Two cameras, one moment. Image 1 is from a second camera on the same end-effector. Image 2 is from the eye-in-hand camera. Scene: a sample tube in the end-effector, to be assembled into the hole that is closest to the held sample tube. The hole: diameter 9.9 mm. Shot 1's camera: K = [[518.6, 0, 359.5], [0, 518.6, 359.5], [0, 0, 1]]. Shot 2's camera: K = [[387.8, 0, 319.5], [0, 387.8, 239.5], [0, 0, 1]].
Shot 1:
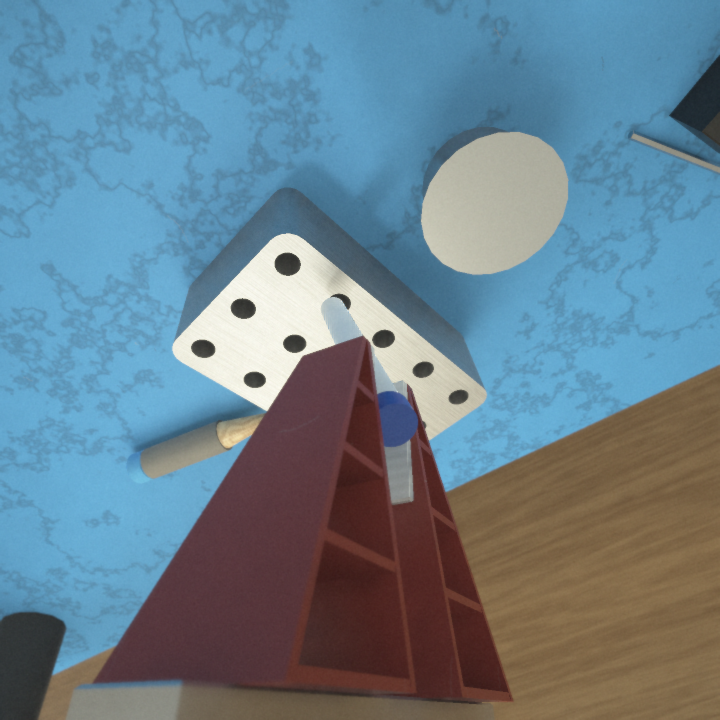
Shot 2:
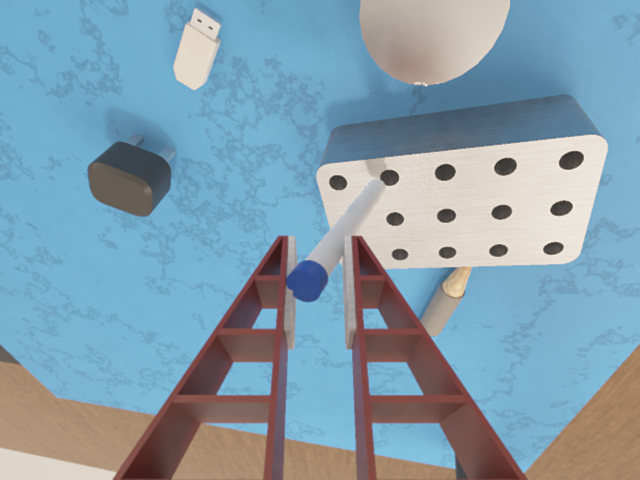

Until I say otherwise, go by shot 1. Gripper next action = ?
Tilt the sample tube's rear end 7° left and 16° away from the camera, pivoting on its leading end. Move the sample tube 3 mm right and 5 mm away from the camera. Then guide it straight in.
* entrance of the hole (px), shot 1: (338, 304)
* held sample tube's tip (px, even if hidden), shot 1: (332, 308)
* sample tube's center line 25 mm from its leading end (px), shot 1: (343, 329)
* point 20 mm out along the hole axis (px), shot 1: (342, 334)
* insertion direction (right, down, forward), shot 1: [-0.10, -0.64, 0.76]
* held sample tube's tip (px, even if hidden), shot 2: (377, 187)
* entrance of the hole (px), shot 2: (389, 177)
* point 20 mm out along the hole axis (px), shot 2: (387, 201)
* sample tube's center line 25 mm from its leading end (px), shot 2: (363, 206)
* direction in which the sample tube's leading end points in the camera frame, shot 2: [0.36, -0.43, 0.82]
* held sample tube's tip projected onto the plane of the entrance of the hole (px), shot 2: (378, 177)
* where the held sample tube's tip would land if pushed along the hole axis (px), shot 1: (330, 294)
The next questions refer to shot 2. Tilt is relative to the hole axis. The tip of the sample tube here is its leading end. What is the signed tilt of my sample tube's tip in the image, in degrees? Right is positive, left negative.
11°
